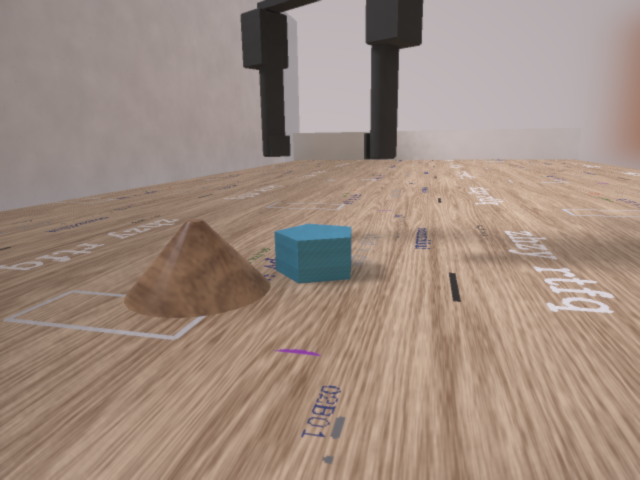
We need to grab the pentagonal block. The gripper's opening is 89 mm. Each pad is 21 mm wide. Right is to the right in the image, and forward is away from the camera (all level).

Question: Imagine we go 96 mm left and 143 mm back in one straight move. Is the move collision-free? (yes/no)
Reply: yes
